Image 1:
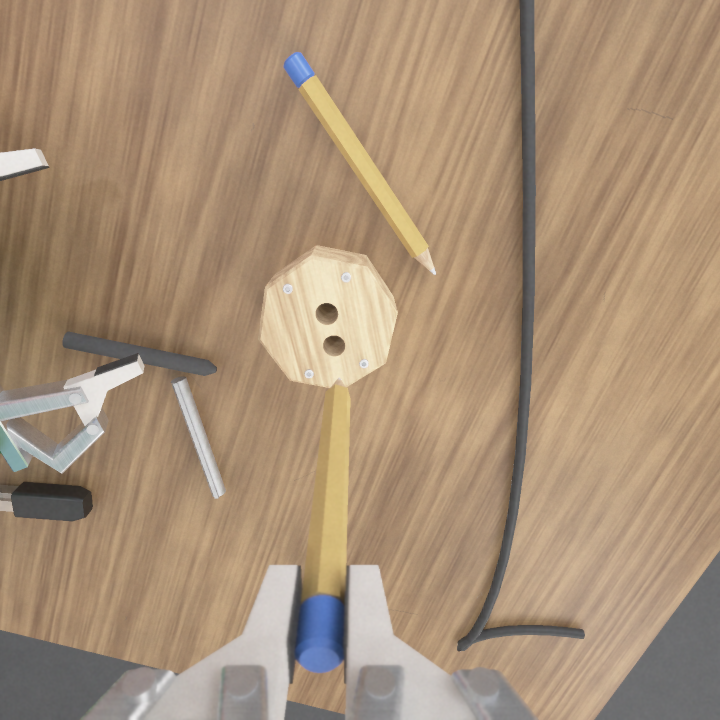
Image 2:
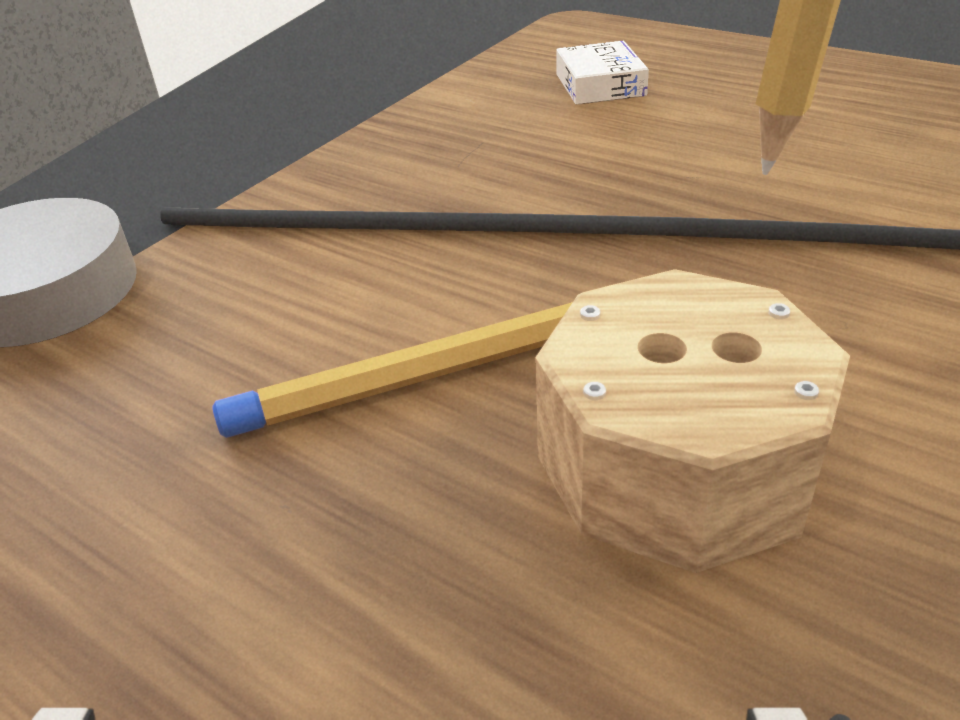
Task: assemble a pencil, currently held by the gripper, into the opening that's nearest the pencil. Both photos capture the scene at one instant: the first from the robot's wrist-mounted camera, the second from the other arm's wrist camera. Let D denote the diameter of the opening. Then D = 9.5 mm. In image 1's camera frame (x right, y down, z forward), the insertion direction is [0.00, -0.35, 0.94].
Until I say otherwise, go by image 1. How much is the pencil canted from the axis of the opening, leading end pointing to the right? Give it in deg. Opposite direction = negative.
-1
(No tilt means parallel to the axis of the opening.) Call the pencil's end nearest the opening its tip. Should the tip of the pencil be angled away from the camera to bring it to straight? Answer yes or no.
yes
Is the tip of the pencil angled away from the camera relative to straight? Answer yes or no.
no
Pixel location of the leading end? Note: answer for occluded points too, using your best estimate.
x=339, y=378
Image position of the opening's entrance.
x=334, y=345
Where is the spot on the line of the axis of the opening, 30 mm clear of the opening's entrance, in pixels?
x=330, y=372
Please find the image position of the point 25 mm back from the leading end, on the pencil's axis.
x=336, y=415
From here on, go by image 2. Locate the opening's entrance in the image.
x=736, y=347
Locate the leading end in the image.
x=765, y=173
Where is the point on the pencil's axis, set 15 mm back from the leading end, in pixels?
x=787, y=89
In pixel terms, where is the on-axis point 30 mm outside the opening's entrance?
x=759, y=211
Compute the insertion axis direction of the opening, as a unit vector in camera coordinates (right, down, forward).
[0.06, 0.77, 0.63]
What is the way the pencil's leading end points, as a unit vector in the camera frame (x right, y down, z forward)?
[-0.02, 0.76, 0.65]
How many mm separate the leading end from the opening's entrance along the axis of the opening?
35.5 mm
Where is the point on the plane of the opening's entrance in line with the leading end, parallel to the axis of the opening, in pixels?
x=737, y=336
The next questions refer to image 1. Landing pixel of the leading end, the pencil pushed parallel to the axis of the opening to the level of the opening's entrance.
x=342, y=346
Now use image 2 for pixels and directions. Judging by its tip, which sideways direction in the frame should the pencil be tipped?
Right
